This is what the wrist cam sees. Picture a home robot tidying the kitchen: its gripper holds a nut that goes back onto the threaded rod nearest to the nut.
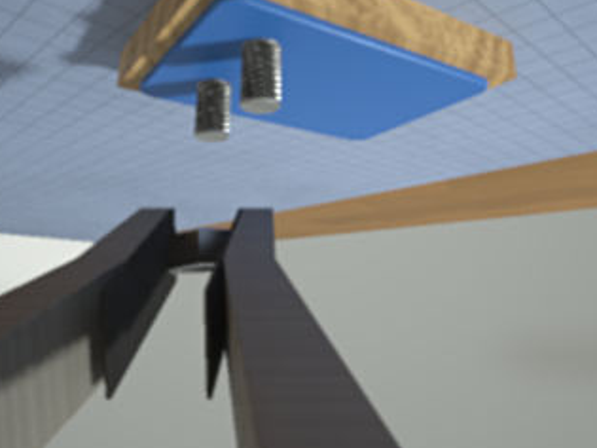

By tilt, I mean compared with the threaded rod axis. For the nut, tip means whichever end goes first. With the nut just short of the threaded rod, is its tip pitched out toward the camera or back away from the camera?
Back away from the camera
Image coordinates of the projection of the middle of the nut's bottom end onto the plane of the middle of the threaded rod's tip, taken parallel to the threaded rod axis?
(208, 132)
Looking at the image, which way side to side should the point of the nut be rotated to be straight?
Right
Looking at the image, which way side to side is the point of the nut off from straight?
Left
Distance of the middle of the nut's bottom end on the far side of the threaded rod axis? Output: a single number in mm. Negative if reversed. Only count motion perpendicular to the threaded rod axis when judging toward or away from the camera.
-3.3
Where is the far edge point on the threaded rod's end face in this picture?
(210, 142)
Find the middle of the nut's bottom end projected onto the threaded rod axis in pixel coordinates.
(205, 237)
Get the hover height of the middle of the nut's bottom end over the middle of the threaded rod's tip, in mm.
21.8
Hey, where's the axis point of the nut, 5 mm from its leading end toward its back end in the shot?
(203, 259)
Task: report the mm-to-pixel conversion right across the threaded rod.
4.6
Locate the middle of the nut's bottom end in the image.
(202, 234)
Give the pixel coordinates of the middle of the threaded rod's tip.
(211, 137)
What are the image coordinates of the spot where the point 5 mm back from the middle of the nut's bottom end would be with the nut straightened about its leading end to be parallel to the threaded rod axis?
(200, 260)
